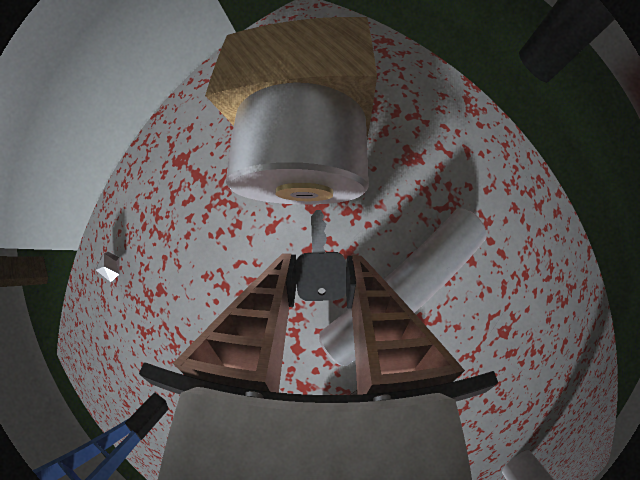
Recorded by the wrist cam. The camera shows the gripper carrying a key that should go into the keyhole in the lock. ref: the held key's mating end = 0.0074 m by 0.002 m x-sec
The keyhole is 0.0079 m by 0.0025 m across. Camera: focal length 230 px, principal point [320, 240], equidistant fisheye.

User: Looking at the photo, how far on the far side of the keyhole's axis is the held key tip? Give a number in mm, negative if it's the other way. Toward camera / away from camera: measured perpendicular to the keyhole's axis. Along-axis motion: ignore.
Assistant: 1.6
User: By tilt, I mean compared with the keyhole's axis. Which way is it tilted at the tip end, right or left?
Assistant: left
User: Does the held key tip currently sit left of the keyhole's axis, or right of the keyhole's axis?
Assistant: Right
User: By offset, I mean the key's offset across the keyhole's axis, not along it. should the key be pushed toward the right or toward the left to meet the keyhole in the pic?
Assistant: toward the left
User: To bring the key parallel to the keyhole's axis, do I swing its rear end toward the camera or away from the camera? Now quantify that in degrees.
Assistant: Toward, 10°
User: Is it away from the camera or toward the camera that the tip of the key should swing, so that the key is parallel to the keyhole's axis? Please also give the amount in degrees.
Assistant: Away, 10°
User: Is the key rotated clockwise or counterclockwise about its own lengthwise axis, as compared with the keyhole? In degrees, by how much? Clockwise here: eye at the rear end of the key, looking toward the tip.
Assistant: Hard to tell from this view: probably between 28° clockwise and 2° counterclockwise. I'd look again from closer, or from another side.
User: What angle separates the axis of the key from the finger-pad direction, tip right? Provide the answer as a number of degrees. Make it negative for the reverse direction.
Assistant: -4
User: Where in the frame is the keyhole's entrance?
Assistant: [304, 195]
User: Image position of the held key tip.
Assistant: [318, 209]
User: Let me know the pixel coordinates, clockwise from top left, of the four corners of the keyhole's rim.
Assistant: [295, 194], [312, 194], [312, 195], [296, 196]
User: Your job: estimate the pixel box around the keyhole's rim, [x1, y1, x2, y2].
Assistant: [295, 194, 312, 196]
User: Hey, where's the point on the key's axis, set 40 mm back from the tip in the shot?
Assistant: [321, 290]
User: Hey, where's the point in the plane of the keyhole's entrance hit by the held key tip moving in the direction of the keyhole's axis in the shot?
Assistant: [318, 196]
